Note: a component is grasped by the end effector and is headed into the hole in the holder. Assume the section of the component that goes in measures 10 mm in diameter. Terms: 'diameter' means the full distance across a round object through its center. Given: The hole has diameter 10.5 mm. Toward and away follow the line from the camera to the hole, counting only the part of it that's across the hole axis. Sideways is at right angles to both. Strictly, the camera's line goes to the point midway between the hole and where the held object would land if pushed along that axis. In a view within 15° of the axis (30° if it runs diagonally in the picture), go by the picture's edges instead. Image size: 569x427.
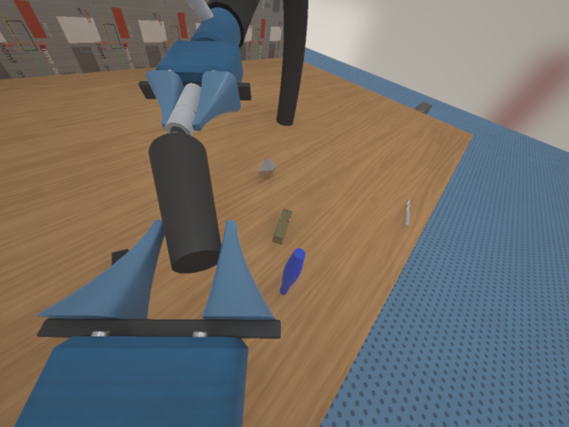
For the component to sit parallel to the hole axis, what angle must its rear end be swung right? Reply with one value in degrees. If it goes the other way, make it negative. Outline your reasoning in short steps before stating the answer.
Tip at (176, 137)
50 mm back along its center line: (186, 191)
If it were straight, that would be at (151, 196)
The difference has a component of 29.7 px right
At about 2.03 px/mm, that's 29.7 / 2.03 = 14.6 mm
Its rear end leans asin(14.6 / 50) = 17° that way, so its tip points left
Answer: -17
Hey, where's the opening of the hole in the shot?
(178, 133)
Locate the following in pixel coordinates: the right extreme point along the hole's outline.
(185, 137)
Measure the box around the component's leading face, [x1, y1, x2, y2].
[168, 131, 184, 143]
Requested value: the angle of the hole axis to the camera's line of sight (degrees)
44
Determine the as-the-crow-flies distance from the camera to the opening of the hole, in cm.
17.1 cm
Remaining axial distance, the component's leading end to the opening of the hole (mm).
3.8 mm
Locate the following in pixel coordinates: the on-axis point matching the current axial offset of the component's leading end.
(176, 136)
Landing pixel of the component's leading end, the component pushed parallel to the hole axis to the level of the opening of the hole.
(177, 134)
